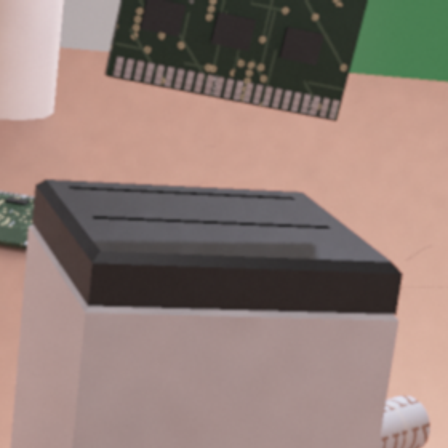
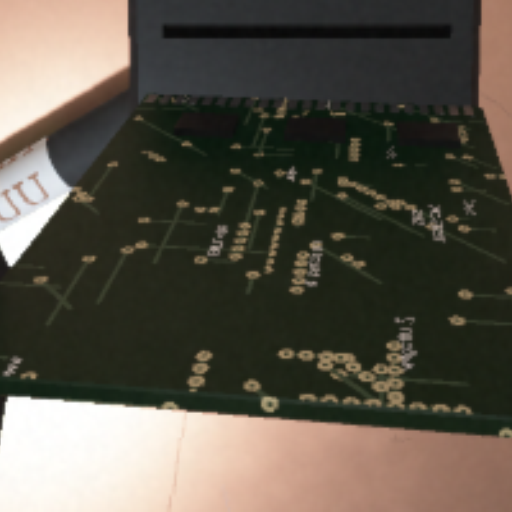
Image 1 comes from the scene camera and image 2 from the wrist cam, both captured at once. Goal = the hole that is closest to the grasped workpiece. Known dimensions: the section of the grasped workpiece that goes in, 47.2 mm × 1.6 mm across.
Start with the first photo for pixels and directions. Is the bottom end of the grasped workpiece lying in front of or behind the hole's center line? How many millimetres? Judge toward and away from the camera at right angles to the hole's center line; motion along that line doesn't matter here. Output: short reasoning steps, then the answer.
The first photo: leading end at (222, 98), hole at (213, 222)
The second photo: leading end at (311, 105), hole at (306, 30)
Let g be the gap along the axis, d the offset away from the first photo's camera, and s the offset to the right in the first photo
s ≈ -1.1 mm
In the first photo it looks 23.6 mm out along the axis: 0.97 g + 0.24 d = 23.6
In the second photo it looks 10.3 mm out along the axis: 0.25 g + 0.86 d - 0.45 s = 10.3
Solving: g = 23.2 mm, d = 4.7 mm
Answer: Behind, 4.7 mm
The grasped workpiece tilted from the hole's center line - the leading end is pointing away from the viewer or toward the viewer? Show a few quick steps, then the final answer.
If it were straight, the grasped workpiece would be seen about 80° from end-on
It's seen about 82° from end-on
Its back end leans 82 - 80 = 2° away from the viewer, so its leading end points toward the viewer
Answer: Toward
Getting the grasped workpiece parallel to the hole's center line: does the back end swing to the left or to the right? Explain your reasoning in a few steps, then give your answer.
Leading end at (222, 98)
10 mm back along its center line: (235, 47)
If it were straight, that would be at (229, 46)
The difference has a component of 6.1 px to the right
At about 5.29 px/mm, that's 6.1 / 5.29 = 1.2 mm
Its back end leans asin(1.2 / 10) = 7° that way, so its leading end points to the left
Answer: Left
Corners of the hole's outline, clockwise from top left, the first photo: (91, 215), (327, 225), (331, 229), (93, 218)
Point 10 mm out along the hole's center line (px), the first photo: (219, 171)
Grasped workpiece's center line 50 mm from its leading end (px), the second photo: (269, 293)
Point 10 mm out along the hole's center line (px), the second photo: (309, 47)
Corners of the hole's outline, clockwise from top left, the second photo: (162, 24), (451, 24), (451, 37), (162, 37)
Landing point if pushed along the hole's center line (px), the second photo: (304, 58)
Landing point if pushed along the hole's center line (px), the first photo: (208, 216)
